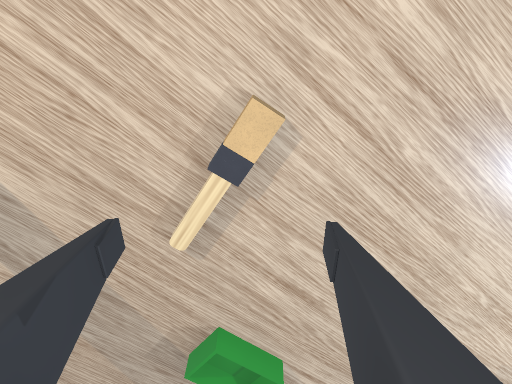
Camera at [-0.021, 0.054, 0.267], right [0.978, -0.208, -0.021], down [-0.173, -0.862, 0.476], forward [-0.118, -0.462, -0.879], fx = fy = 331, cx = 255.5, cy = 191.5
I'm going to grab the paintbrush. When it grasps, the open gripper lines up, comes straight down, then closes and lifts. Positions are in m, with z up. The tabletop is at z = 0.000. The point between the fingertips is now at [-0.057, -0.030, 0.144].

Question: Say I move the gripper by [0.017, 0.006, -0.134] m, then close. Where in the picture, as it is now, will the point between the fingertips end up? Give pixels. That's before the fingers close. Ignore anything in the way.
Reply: [259, 126]

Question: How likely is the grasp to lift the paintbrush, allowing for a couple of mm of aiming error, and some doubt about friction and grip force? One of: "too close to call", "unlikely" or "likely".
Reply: too close to call

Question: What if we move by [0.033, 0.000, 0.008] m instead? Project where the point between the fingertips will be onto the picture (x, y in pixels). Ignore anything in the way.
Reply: [295, 233]

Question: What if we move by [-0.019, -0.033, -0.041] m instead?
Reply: [214, 242]

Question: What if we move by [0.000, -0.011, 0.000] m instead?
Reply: [228, 253]

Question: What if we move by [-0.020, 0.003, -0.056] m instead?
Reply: [200, 181]

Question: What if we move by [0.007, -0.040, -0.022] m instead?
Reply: [257, 265]

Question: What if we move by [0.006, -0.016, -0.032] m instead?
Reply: [247, 222]

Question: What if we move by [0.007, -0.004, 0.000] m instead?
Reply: [239, 238]

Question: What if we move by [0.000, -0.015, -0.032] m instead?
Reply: [235, 221]
